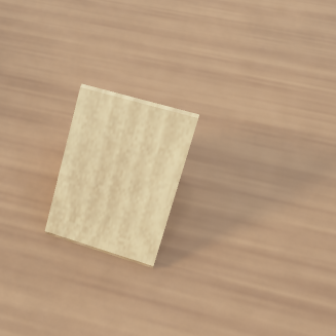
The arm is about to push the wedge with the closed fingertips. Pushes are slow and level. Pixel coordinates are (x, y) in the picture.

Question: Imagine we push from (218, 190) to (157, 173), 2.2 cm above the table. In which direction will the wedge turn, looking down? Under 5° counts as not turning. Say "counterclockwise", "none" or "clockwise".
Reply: none

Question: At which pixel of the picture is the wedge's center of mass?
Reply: (121, 171)

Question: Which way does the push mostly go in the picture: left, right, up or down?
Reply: left
